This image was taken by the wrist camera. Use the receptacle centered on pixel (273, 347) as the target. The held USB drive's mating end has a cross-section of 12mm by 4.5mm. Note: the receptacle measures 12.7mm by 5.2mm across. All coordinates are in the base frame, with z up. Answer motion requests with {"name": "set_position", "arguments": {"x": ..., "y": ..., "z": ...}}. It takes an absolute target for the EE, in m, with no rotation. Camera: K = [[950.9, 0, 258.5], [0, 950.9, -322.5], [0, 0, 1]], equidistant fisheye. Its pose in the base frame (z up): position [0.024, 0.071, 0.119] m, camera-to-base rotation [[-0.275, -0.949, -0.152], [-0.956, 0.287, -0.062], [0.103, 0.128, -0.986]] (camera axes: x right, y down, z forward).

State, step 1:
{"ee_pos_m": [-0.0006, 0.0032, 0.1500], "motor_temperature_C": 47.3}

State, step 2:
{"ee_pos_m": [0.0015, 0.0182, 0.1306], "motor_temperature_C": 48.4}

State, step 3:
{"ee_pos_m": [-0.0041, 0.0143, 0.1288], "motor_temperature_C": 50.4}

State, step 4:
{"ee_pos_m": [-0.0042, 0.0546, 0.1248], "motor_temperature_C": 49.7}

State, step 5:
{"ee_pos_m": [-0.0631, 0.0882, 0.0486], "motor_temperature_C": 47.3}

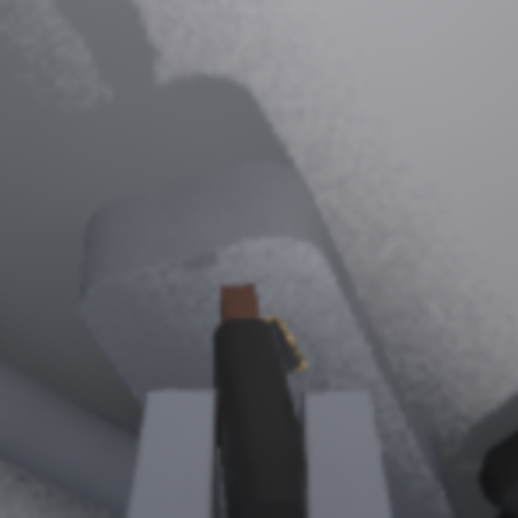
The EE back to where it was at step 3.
{"name": "set_position", "arguments": {"x": -0.0041, "y": 0.0143, "z": 0.1288}}
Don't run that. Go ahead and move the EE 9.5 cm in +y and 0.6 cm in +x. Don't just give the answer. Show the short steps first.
Now at [-0.0631, 0.0882, 0.0486]
Move by [0.0060, 0.0950, 0.0000]
x: -0.0631 + 0.0060 = -0.0571
y: 0.0882 + 0.0950 = 0.1832
z: 0.0486 + 0.0000 = 0.0486
Answer: {"name": "set_position", "arguments": {"x": -0.0571, "y": 0.1832, "z": 0.0486}}
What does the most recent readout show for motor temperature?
47.3 C
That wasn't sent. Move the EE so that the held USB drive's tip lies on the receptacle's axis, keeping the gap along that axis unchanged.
{"name": "set_position", "arguments": {"x": -0.0791, "y": 0.0868, "z": 0.0486}}
